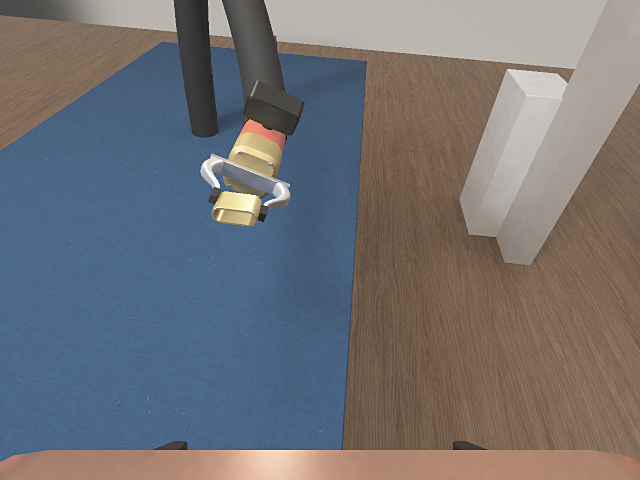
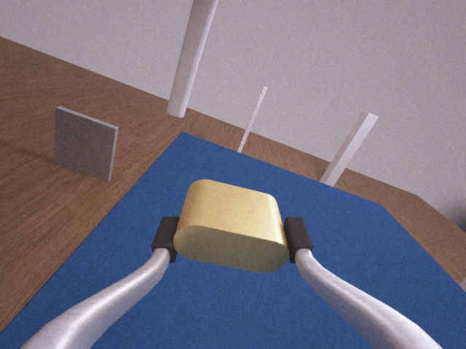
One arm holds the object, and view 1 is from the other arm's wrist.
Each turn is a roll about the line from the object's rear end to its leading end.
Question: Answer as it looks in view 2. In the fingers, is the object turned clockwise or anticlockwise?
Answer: clockwise

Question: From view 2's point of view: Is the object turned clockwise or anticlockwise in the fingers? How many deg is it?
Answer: clockwise, 15.9°

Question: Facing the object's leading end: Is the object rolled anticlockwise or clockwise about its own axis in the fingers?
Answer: anticlockwise
